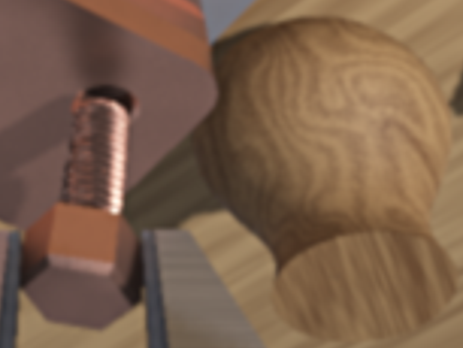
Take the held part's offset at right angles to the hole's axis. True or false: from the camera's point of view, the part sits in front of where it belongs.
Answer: True
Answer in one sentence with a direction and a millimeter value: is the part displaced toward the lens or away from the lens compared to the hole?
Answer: It is displaced 4.0 mm toward the lens.
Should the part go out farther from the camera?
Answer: Yes
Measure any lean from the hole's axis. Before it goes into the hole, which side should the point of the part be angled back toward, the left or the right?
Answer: It should be angled back toward the left.
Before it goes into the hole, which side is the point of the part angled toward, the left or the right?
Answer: It's angled toward the right.
